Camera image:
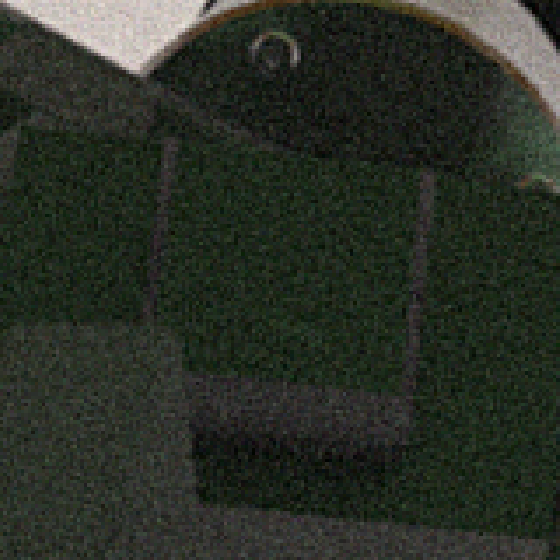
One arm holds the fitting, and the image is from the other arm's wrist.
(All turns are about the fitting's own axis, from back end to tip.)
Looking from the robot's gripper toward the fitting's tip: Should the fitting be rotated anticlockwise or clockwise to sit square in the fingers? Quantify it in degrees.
Anticlockwise, 19°
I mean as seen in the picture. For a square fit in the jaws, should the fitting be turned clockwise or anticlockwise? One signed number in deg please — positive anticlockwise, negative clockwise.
-19
